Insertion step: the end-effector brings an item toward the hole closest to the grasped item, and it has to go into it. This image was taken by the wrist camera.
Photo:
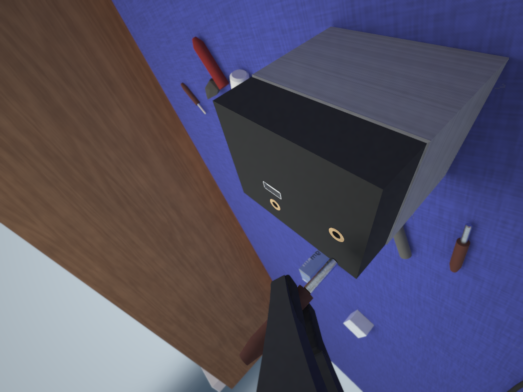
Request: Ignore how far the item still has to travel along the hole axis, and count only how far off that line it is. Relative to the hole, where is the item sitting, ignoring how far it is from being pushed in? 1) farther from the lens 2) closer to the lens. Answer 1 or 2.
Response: 1
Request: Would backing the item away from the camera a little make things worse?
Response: Yes
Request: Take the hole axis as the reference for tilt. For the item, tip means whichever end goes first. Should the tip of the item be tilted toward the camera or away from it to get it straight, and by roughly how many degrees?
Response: Away from the camera, 7°
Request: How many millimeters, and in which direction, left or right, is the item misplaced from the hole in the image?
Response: 6.7 mm, right
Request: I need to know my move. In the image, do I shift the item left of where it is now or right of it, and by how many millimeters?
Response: Left of it, 6.7 mm
